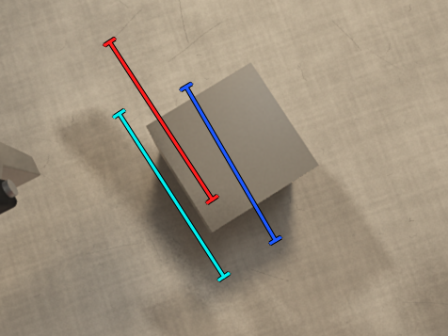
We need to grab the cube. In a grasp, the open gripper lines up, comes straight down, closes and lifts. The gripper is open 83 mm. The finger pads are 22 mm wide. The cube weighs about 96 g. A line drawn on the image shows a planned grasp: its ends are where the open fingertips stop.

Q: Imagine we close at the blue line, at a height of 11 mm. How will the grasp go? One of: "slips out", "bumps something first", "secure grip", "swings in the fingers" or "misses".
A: secure grip
